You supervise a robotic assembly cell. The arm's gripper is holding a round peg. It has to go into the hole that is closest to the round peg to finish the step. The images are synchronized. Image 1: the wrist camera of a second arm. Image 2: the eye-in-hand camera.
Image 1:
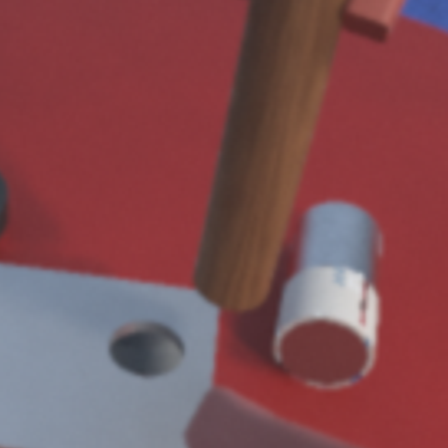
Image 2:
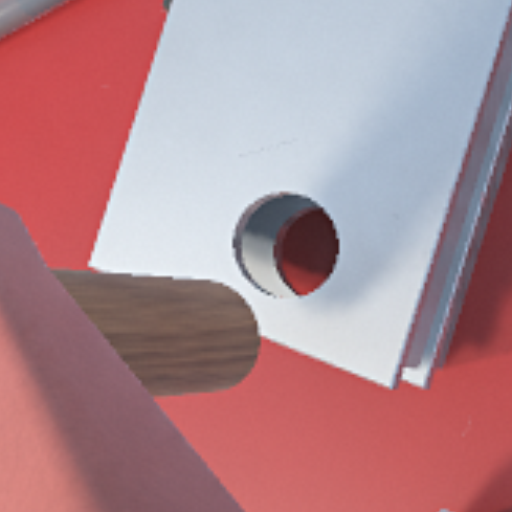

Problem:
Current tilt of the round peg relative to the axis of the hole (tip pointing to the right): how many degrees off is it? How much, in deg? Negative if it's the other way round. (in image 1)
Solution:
-2
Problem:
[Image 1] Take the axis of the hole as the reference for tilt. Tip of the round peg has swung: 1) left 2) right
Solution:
1
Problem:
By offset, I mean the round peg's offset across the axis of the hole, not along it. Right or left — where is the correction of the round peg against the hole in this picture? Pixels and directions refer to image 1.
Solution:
Left
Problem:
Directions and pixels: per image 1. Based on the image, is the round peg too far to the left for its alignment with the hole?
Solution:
No
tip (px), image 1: x=230, y=283
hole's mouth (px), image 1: x=146, y=347
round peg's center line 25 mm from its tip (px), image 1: x=248, y=210
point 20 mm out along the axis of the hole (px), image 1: x=152, y=296
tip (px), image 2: x=206, y=335
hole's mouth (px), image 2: x=284, y=244
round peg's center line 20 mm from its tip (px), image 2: x=156, y=335
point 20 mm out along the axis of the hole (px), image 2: x=246, y=234
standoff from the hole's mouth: 27.4 mm
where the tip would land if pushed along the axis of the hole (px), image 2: x=262, y=339
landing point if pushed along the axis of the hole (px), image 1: x=216, y=354
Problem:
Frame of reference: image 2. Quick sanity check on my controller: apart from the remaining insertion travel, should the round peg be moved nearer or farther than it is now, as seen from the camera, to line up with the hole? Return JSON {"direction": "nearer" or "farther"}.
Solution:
{"direction": "nearer"}
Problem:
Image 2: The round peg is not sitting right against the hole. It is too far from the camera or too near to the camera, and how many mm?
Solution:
Too far from the camera, by 2.4 mm.
